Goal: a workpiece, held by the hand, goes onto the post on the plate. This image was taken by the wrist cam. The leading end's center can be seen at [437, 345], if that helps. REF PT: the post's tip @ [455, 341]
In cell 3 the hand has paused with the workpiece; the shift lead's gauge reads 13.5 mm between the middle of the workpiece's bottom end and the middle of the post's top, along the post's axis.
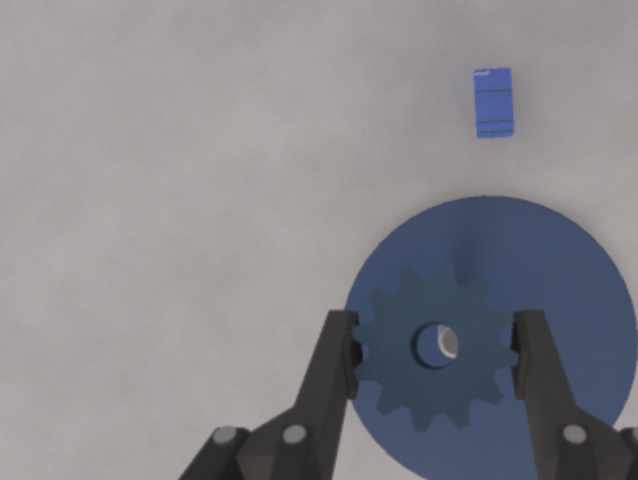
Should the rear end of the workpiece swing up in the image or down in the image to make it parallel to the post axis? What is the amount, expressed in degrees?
10° down
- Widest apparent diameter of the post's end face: 26 px
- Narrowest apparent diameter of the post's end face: 26 px
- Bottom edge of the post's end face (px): [455, 354]
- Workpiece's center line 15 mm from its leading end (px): [435, 345]
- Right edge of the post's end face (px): [468, 341]
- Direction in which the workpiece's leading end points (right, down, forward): [0.05, 0.15, 0.99]
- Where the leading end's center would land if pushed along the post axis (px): [438, 338]
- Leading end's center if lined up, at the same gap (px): [456, 348]
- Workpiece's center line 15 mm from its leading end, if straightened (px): [437, 354]
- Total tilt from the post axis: 10°
